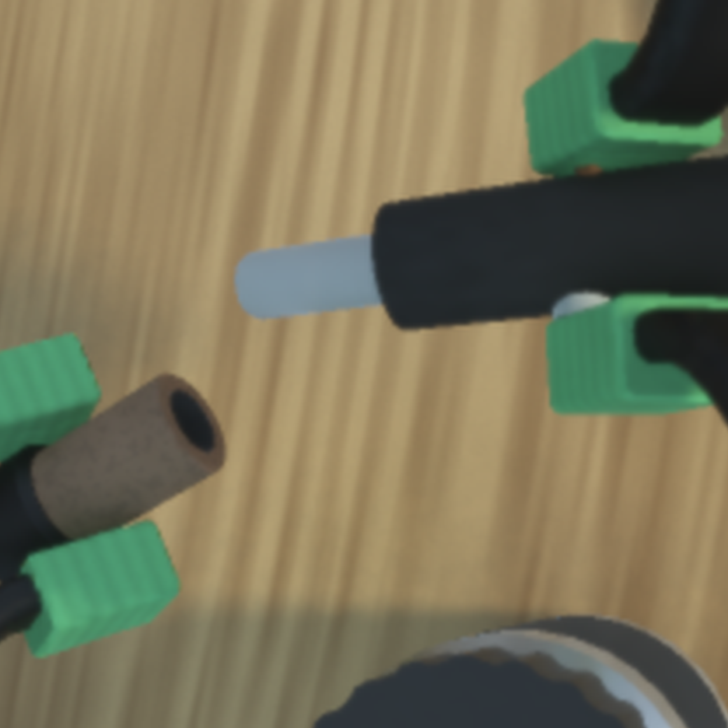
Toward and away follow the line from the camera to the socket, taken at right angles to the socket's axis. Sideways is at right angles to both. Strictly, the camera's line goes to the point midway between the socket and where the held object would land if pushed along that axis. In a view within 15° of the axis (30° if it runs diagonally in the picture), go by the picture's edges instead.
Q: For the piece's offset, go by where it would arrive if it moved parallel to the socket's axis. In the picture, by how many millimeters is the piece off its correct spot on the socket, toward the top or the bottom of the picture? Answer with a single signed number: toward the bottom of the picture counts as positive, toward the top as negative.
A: -9.1 mm
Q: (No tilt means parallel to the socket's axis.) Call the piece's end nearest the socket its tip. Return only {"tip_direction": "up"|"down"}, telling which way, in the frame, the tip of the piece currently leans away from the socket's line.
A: {"tip_direction": "up"}
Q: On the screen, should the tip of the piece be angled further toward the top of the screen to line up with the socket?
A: No
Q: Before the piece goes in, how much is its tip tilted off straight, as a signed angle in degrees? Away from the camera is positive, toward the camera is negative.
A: +11°
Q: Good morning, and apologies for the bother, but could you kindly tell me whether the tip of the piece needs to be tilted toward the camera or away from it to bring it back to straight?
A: Toward
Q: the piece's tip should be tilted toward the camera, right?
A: yes
